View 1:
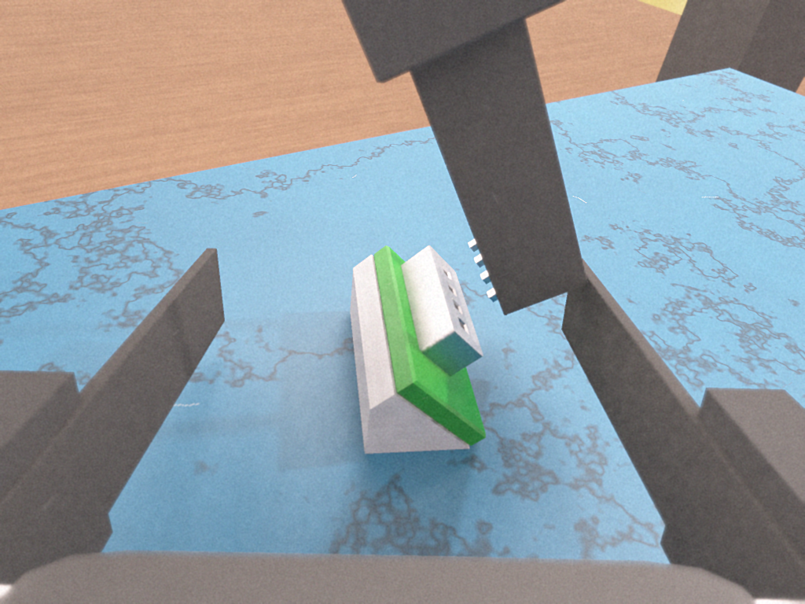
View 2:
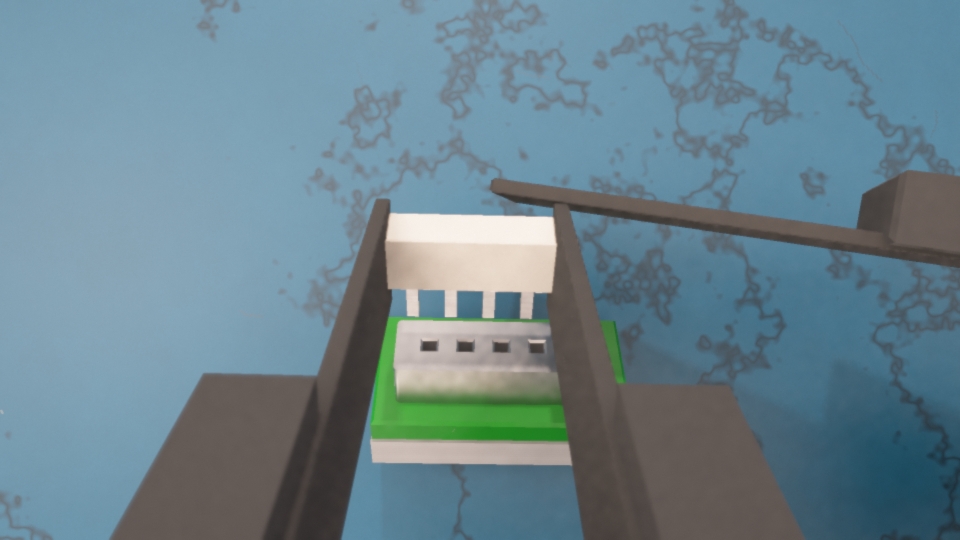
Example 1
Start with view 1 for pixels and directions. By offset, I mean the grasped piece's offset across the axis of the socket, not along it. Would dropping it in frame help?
Yes
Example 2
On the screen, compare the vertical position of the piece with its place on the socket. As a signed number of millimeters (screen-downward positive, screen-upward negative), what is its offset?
-2.3 mm
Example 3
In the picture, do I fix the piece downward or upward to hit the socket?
Fix it downward in the picture.
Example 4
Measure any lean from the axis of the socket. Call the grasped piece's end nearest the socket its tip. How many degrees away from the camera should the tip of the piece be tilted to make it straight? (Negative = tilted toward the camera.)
2°
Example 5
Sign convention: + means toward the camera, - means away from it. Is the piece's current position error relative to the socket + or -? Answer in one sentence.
The error is -.
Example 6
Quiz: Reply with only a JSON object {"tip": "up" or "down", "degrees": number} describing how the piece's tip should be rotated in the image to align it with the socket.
{"tip": "down", "degrees": 2}
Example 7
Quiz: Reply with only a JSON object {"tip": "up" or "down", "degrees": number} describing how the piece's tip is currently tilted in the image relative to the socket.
{"tip": "up", "degrees": 2}
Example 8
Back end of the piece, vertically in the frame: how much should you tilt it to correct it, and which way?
2°, up
